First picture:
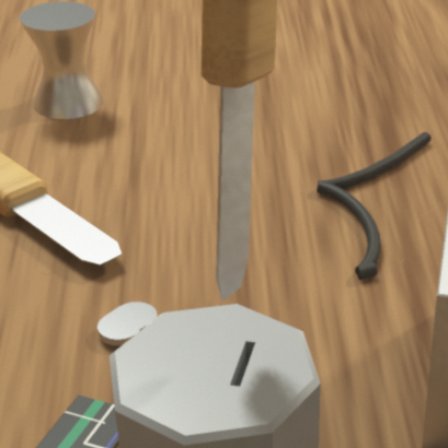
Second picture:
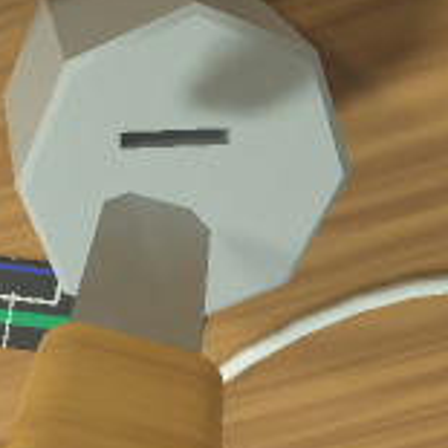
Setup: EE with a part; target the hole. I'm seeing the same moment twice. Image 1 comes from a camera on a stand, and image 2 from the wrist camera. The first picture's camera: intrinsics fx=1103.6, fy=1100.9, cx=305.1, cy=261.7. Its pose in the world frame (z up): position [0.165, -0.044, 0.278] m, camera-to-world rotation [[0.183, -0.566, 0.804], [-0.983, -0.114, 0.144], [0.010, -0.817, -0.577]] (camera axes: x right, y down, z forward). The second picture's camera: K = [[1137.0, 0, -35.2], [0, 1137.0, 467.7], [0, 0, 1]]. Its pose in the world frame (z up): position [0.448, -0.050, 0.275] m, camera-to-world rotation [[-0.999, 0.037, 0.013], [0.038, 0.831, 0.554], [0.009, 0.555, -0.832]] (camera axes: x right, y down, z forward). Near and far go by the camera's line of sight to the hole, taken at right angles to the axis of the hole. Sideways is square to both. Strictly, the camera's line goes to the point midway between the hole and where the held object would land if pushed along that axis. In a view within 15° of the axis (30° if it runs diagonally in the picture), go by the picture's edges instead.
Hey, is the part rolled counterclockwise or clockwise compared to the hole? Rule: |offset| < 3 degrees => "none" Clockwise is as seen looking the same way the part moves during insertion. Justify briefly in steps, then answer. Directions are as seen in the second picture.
Across its tip, its midline runs from (128, 193) to (190, 210)
Matched to the hole, that would run from (127, 200) to (191, 202)
So it's rolled about 14° clockwise
Final answer: clockwise

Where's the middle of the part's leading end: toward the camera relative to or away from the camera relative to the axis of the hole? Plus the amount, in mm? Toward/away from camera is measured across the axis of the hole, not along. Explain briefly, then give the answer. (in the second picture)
The second picture: tip at (159, 201), hole at (174, 138)
The first picture: tip at (231, 293), hole at (242, 363)
Let g be the gap along the axis, d the offset away from the second picture's camera, and s the offset to the right in the second picture
s ≈ -7.1 mm
In the second picture it looks 8.1 mm out along the axis: 0.35 g + 0.94 d + 0.04 s = 8.1
In the first picture it looks 20.4 mm out along the axis: 0.76 g - 0.14 d - 0.63 s = 20.4
Solving: g = 21.1 mm, d = 1.0 mm
Final answer: away, 1.0 mm

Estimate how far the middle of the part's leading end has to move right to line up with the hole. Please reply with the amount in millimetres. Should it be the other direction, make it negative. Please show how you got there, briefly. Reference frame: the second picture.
Tip at (159, 201), hole at (174, 138)
Gap along the axis ≈ 21.1 mm
Pushed straight in, it lands at (142, 161)
Its miss has a component of 39.0 px left
Scale that way ≈ 5.49 px/mm
Offset = 39.0 / 5.49 = 7.1 mm
Final answer: 7.1

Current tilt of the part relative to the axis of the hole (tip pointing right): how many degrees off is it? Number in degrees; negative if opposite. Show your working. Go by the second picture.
Tip at (159, 201)
50 mm back along its center line: (136, 329)
If it were straight, that would be at (214, 332)
The difference has a component of 69.4 px left
At about 7.39 px/mm, that's 69.4 / 7.39 = 9.4 mm
Its tail end leans asin(9.4 / 50) = 11° that way, so its tip points right
Final answer: 11
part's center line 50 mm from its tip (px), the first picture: (236, 128)
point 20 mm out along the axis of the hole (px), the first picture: (241, 310)
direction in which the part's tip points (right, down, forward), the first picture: [-0.05, 0.92, 0.39]
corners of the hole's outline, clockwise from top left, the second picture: (120, 132), (230, 127), (229, 144), (119, 148)
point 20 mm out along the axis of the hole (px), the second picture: (193, 174)
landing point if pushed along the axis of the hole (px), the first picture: (233, 349)

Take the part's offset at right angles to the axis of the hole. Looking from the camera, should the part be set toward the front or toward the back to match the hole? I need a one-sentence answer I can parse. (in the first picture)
It should be set toward the front.

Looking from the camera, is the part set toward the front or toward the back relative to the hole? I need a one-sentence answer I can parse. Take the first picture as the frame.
It is set toward the back.

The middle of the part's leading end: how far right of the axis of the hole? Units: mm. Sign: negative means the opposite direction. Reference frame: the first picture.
-2.6

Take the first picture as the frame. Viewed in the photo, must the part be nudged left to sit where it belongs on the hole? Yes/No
No
